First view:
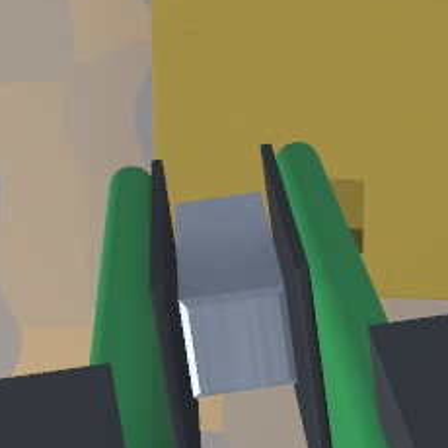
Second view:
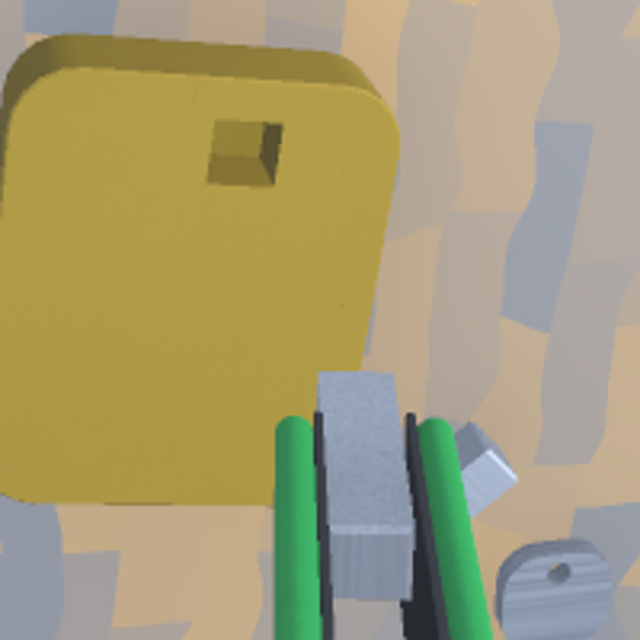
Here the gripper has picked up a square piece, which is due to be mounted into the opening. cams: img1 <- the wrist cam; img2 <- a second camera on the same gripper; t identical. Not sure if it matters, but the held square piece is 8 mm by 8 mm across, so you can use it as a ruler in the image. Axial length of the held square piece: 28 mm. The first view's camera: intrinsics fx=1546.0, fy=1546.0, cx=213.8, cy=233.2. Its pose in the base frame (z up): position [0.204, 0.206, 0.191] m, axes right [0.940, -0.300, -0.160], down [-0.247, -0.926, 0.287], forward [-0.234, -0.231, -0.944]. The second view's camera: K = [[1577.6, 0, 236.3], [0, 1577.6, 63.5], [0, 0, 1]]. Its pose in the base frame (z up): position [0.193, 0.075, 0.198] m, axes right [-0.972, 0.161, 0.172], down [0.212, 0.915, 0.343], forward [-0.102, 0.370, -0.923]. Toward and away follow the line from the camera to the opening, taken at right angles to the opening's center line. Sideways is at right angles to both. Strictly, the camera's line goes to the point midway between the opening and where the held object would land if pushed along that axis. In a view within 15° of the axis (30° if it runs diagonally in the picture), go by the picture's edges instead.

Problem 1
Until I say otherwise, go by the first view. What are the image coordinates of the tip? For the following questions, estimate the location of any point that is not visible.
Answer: (223, 236)
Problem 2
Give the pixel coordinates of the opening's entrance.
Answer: (325, 215)
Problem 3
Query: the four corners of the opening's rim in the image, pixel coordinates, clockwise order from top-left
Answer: (288, 177), (364, 179), (362, 253), (287, 250)
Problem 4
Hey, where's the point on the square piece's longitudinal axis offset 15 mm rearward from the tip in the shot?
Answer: (230, 288)
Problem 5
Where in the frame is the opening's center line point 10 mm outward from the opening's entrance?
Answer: (317, 239)
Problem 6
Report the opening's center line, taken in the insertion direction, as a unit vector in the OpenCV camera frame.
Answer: [0.16, -0.29, 0.94]
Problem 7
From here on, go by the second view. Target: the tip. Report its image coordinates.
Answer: (354, 401)
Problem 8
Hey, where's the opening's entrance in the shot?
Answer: (244, 153)
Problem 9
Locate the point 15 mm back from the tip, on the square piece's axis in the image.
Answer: (361, 482)
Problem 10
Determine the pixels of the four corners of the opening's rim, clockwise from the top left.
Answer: (214, 119), (283, 123), (273, 187), (205, 184)
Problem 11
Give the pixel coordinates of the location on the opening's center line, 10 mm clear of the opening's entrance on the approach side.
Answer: (259, 185)
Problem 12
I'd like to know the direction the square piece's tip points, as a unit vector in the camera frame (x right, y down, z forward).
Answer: [0.02, -0.33, 0.94]
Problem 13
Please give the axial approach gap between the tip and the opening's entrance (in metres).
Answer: 0.043
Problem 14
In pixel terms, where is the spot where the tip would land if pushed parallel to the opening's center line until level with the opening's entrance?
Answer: (276, 226)
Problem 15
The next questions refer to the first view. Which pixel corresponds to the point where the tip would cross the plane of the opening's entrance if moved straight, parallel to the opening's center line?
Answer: (279, 132)
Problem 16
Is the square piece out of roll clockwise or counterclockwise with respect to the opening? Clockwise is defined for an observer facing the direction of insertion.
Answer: counterclockwise
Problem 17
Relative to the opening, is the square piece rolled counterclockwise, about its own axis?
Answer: yes
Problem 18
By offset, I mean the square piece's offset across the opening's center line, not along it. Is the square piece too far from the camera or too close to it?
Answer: Too close to the camera, by 7 mm.
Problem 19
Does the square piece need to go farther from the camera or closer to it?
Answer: Farther from the camera, by 7 mm.
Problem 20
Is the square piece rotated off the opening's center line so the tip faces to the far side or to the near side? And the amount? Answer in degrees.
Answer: 4 degrees to the far side
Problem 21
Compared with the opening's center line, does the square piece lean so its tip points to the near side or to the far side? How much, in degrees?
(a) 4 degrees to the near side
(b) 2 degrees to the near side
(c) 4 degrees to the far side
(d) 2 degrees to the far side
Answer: c
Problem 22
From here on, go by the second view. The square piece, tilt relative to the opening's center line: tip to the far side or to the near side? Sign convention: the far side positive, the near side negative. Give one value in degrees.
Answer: 5
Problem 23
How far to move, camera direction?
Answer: 12 mm toward the camera.
